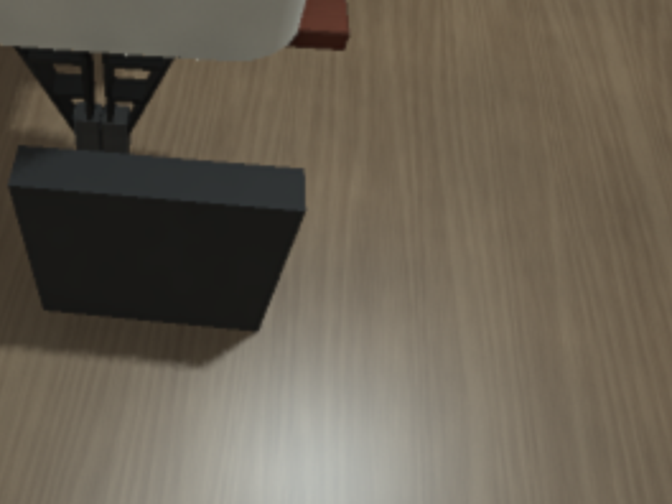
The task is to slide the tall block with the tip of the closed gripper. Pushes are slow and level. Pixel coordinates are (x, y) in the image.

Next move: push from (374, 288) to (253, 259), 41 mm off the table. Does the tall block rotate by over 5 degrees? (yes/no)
no
